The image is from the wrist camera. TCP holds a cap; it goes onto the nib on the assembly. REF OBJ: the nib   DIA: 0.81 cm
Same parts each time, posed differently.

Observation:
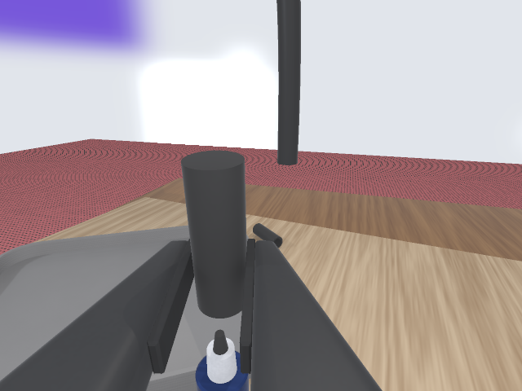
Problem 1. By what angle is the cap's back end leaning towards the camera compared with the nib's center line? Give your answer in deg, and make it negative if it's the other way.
2
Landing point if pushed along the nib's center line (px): [225, 333]

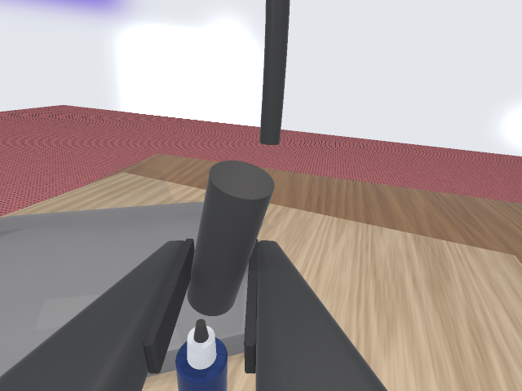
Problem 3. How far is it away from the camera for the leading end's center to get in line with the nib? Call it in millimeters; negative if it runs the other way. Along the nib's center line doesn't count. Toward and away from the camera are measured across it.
-0.1
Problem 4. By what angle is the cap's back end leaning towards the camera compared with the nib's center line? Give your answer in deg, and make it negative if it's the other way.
11
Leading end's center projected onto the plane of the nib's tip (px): [212, 321]

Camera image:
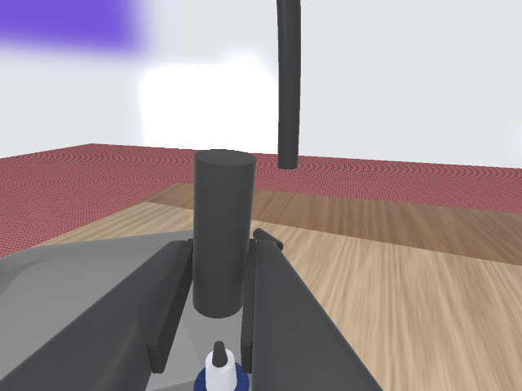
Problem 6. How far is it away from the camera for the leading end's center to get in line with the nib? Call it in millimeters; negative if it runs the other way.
-2.9
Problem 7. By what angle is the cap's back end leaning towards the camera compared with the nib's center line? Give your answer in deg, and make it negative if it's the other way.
1
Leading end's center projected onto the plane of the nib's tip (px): [220, 335]

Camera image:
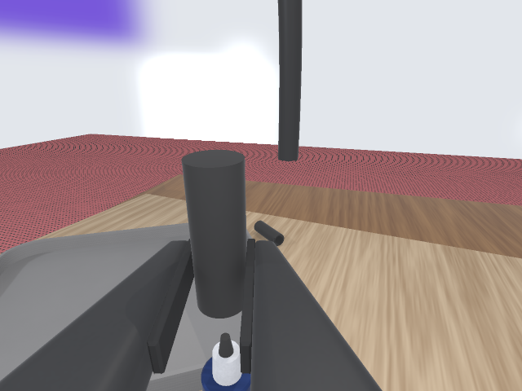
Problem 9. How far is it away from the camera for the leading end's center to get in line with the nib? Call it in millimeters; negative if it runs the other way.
0.0
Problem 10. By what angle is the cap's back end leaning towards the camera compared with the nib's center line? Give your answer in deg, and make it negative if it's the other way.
0
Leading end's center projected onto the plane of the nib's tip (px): [225, 336]

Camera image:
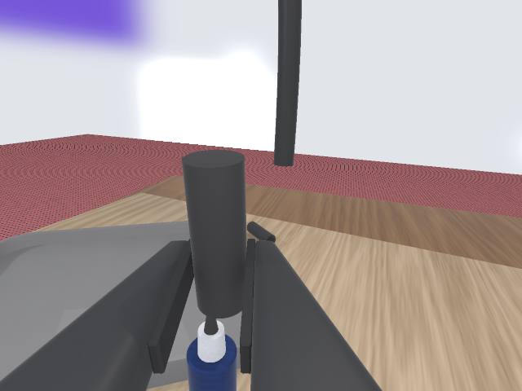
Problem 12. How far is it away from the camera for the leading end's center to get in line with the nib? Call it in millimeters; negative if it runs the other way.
6.5
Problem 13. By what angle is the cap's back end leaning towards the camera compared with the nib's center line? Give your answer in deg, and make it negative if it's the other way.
1
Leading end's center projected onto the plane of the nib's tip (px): [223, 332]

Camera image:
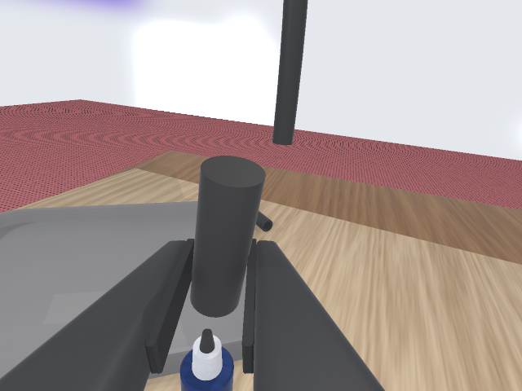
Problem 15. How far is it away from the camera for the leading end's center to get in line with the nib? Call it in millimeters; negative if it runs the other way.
-3.0
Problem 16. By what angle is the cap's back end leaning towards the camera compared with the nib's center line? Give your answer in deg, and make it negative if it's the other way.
5
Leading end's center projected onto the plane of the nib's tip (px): [214, 322]

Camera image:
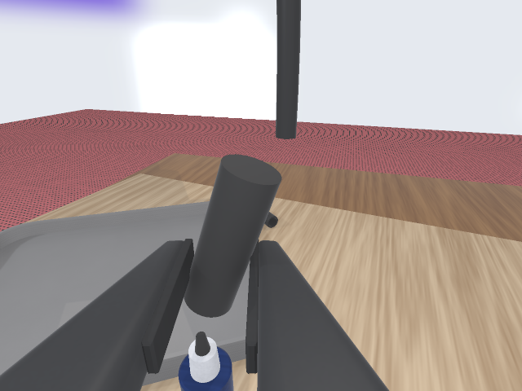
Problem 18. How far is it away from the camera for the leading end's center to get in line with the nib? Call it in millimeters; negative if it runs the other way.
-2.1
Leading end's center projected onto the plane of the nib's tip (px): [211, 326]

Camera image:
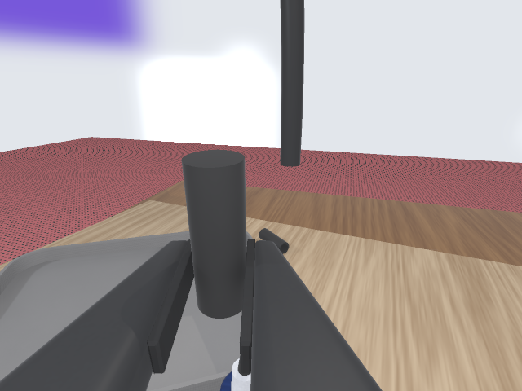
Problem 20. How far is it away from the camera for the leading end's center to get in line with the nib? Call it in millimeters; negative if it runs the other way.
-0.7
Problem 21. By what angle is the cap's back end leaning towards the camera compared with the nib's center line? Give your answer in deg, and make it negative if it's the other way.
1
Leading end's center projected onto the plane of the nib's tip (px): [226, 354]
